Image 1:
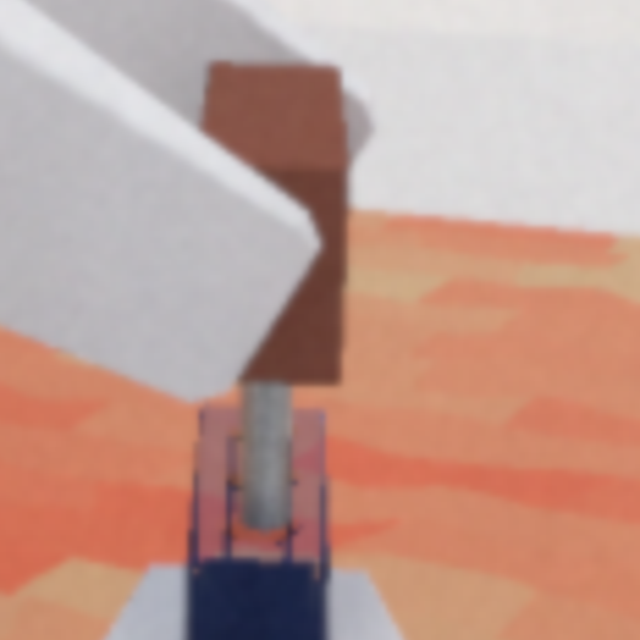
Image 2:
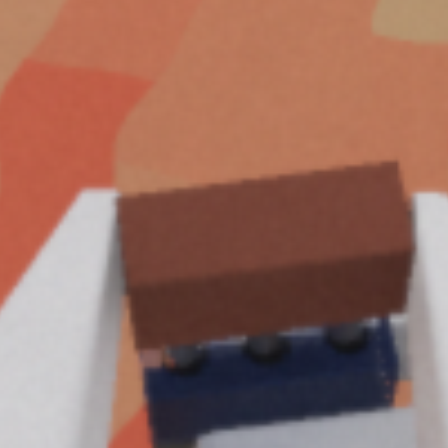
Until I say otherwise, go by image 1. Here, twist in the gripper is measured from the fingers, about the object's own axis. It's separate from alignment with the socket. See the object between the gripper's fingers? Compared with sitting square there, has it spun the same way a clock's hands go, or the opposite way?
It has spun the opposite way to a clock's hands, by 9.1°.
